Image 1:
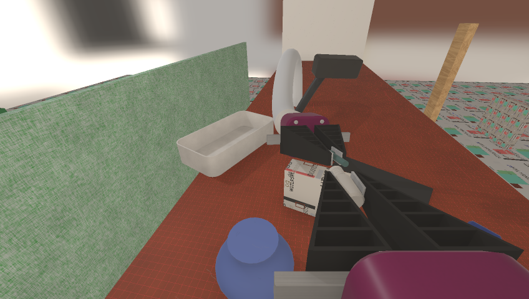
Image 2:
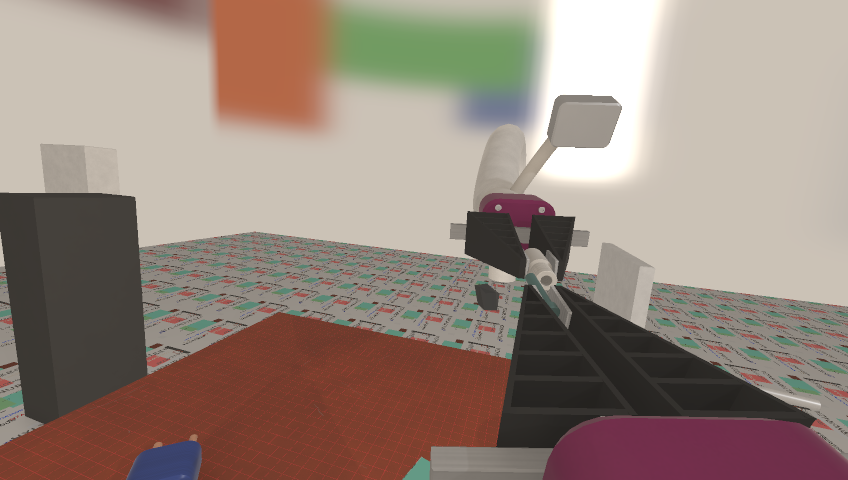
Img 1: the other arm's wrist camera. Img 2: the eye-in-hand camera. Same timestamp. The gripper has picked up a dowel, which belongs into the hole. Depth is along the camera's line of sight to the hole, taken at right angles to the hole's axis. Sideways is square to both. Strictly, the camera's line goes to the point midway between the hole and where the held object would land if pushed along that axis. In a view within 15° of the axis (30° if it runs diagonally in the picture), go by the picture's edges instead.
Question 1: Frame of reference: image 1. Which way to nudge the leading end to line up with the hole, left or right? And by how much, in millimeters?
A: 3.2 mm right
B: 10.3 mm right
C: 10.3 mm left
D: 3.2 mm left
C

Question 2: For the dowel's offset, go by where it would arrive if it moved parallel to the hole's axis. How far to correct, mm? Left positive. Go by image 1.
10.3 mm

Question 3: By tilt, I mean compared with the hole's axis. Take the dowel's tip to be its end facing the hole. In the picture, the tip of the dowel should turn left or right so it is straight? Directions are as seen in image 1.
left
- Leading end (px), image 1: (345, 164)
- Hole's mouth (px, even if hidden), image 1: (335, 171)
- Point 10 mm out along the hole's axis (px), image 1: (331, 165)
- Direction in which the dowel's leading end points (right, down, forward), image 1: [0.13, 0.27, -0.96]
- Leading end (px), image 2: (530, 277)
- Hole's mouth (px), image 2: (546, 281)
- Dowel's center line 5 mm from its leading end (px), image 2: (533, 282)
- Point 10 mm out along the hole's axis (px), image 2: (551, 288)
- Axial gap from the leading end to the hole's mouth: 5.8 mm
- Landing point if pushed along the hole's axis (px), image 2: (528, 273)
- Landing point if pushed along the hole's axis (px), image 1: (348, 167)
